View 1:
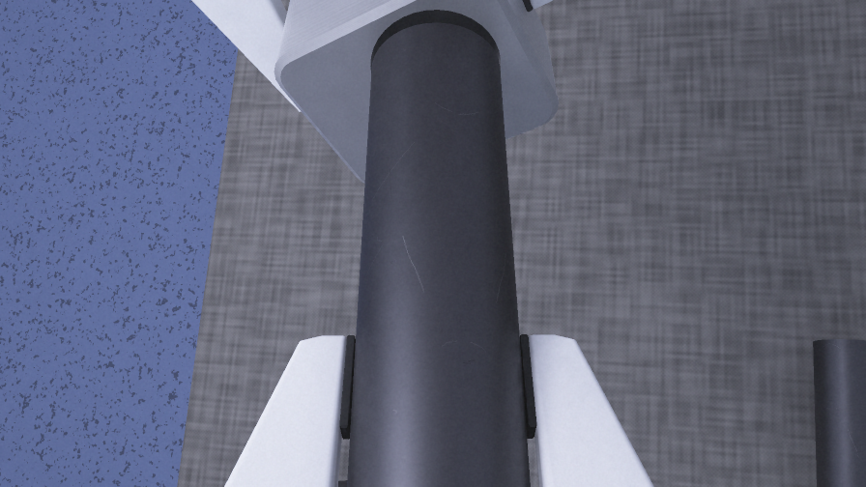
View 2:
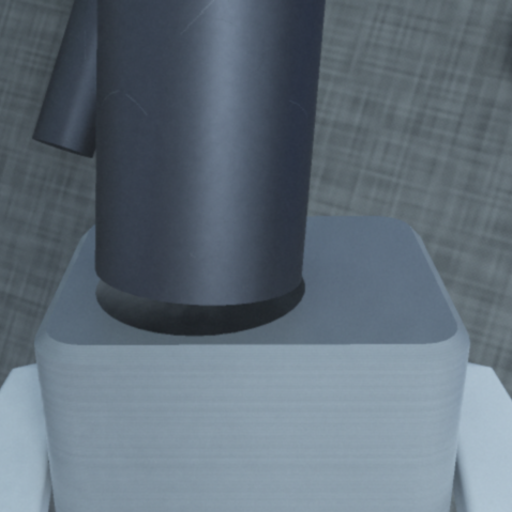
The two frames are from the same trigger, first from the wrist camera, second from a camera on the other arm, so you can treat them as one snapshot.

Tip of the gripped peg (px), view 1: (435, 73)
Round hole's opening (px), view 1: (435, 68)
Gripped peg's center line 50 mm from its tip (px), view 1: (437, 273)
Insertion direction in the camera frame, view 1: [0.00, -0.75, 0.66]
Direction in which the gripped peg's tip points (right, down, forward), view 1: [0.00, -0.84, 0.55]
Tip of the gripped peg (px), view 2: (199, 269)
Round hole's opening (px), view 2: (200, 285)
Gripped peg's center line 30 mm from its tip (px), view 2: (210, 38)
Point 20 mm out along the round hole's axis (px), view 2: (196, 142)
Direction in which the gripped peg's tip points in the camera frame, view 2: [-0.06, 0.95, 0.30]
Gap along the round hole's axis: 2 mm
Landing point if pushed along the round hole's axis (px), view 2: (199, 285)
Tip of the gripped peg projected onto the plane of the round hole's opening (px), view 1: (435, 66)
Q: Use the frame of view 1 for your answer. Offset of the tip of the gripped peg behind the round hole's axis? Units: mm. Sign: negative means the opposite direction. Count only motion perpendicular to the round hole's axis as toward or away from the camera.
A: 0
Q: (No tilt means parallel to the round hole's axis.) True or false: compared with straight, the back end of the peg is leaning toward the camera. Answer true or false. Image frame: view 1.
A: false
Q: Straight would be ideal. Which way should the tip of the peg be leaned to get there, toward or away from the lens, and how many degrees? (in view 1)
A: Away from the lens, 8°
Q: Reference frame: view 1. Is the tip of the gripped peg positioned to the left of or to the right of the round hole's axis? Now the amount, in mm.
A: 0 mm
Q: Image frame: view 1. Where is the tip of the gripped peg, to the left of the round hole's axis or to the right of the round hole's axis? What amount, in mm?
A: 0 mm
